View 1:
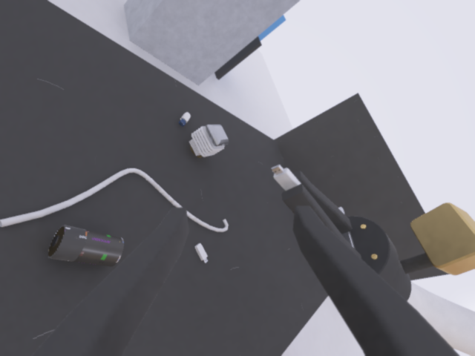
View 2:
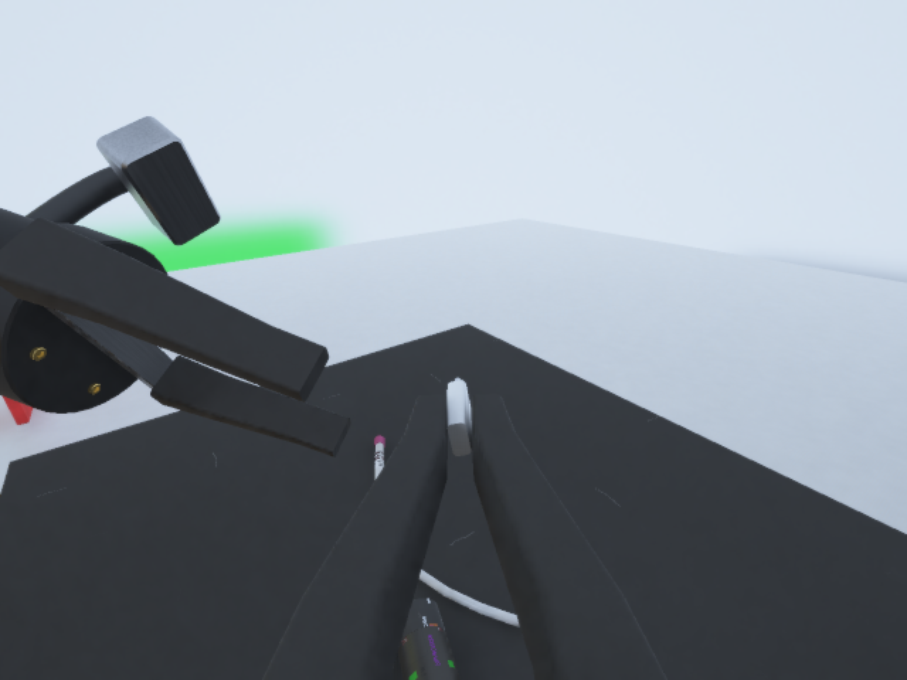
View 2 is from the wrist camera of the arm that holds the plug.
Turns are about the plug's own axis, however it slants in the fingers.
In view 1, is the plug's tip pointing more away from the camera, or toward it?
toward
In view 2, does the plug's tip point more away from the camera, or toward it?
away
